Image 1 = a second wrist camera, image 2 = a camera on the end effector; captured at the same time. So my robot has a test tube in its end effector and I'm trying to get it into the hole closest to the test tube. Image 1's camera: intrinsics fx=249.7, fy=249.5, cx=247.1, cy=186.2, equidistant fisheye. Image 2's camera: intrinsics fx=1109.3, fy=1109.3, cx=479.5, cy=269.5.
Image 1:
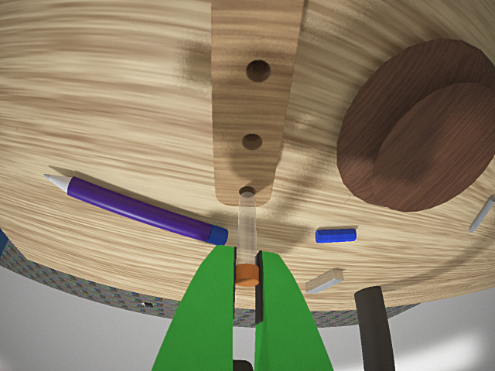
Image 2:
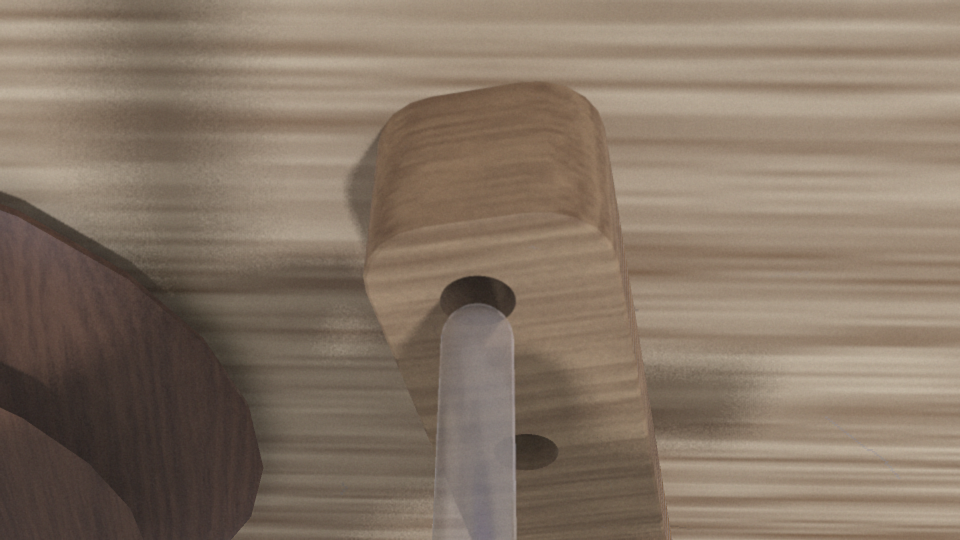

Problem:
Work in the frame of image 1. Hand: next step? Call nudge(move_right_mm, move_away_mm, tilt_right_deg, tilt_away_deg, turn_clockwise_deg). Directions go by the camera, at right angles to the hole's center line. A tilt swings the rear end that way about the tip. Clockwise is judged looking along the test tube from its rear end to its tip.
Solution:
nudge(-0.1, 0.3, 0, 0, 0)
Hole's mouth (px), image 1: (247, 192)
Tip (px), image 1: (247, 194)
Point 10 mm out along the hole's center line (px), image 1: (247, 207)
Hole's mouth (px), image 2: (478, 301)
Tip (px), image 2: (477, 312)
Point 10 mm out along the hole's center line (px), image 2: (476, 371)
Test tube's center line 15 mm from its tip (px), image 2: (476, 422)
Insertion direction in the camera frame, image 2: [0.01, -0.73, 0.68]
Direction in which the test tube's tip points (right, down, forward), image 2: [0.01, -0.73, 0.68]
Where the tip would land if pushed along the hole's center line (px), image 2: (477, 302)
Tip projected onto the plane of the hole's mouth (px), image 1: (247, 191)
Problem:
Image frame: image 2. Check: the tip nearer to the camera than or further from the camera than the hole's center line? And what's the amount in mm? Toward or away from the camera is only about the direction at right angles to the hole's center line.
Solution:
0.3 mm further
